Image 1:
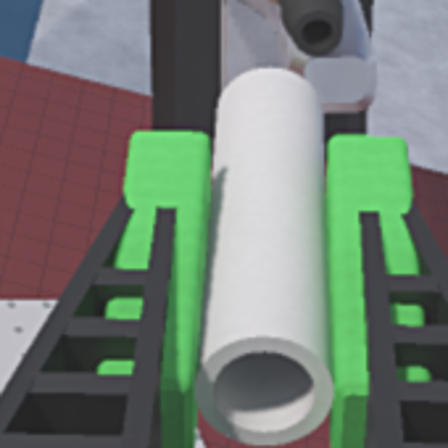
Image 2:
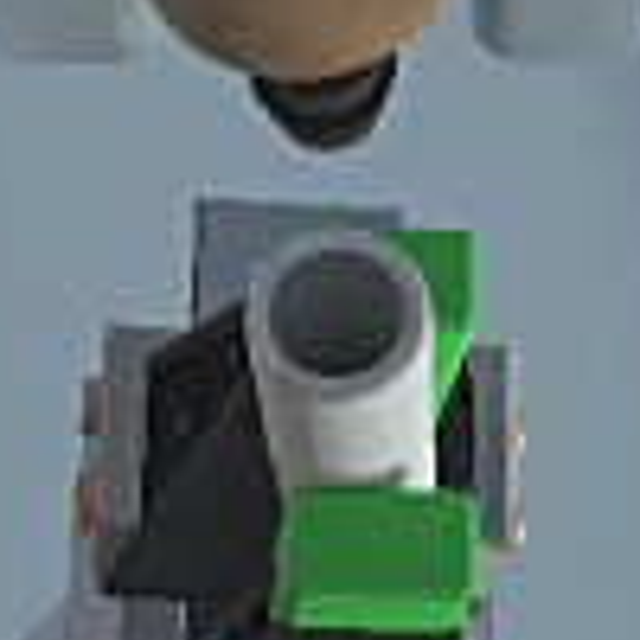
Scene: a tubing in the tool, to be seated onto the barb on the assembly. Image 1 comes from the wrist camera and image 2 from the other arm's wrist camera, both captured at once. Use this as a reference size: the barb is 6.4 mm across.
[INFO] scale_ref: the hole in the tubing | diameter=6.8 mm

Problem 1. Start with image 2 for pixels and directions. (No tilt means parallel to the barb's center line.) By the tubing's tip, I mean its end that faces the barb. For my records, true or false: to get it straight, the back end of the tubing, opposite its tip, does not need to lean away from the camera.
False
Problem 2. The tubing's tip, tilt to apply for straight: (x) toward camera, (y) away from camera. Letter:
x
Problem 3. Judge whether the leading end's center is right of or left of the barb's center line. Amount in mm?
left, 1.3 mm
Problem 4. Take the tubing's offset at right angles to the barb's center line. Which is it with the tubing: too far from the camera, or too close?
Too close to the camera, 5.7 mm.
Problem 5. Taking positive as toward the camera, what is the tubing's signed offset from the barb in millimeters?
+5.7 mm
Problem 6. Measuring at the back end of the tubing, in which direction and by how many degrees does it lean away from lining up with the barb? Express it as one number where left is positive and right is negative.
+2°
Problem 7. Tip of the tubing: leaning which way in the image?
Right
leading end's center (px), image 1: (269, 111)
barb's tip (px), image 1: (317, 33)
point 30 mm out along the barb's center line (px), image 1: (359, 207)
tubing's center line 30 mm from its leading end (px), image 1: (265, 330)
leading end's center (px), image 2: (336, 312)
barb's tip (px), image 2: (327, 98)
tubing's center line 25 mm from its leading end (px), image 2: (355, 464)
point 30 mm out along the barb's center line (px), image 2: (357, 286)
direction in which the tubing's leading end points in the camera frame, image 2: [0.01, -0.43, -0.90]
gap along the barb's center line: 14.3 mm
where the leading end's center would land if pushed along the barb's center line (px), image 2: (319, 224)
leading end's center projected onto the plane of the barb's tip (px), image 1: (257, 37)
